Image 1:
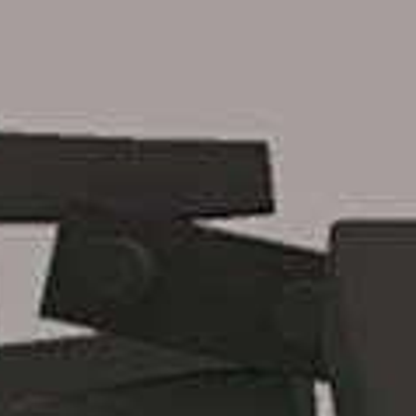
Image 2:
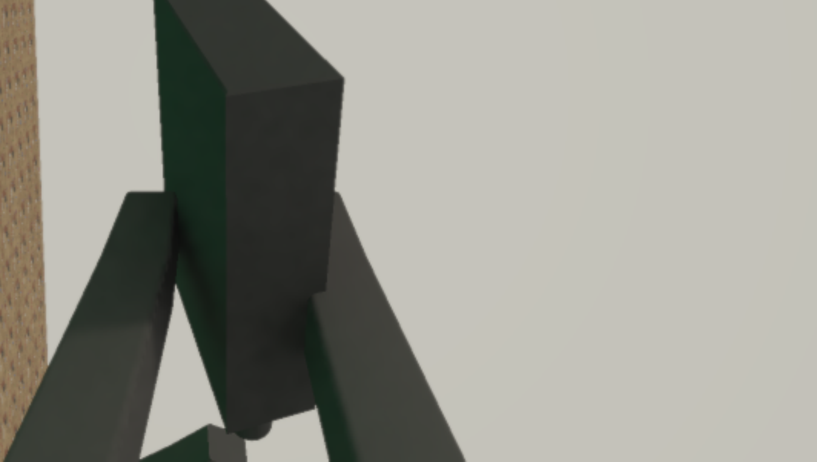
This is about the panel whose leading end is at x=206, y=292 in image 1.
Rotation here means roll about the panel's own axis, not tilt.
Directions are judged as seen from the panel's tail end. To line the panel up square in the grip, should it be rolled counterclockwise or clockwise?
Clockwise

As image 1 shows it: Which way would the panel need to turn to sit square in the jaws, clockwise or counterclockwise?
Counterclockwise

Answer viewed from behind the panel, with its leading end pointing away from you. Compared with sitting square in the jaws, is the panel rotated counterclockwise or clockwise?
Counterclockwise

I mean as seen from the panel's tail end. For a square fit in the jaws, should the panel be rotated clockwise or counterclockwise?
Clockwise
